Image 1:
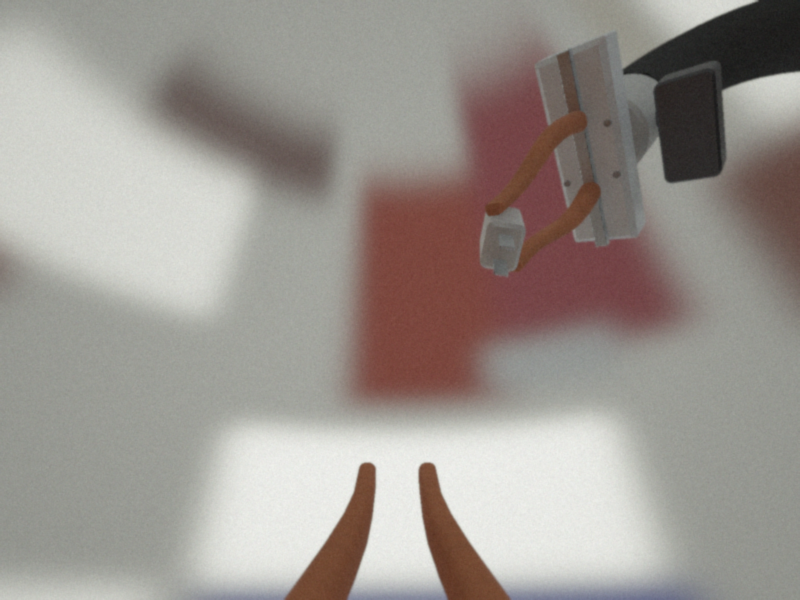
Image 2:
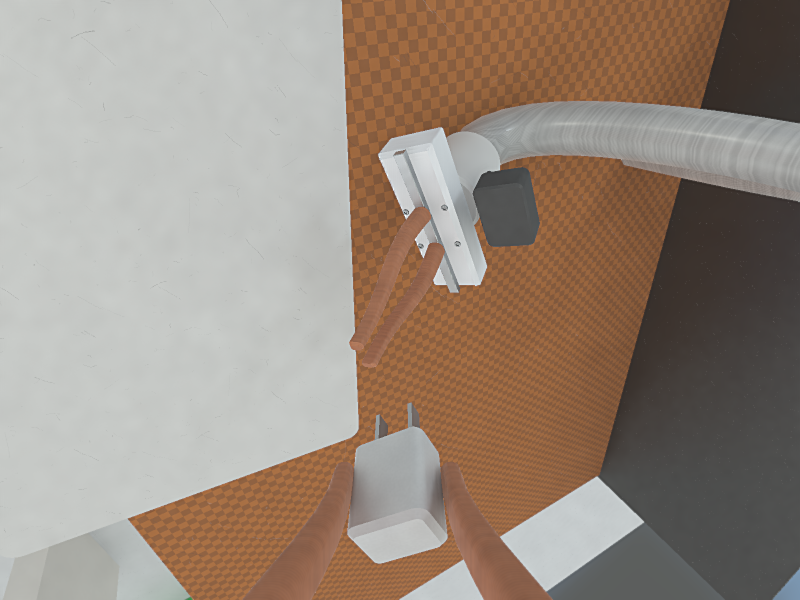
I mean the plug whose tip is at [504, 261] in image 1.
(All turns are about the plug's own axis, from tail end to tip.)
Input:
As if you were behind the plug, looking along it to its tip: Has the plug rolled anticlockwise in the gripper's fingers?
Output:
yes
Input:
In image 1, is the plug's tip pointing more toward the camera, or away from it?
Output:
toward
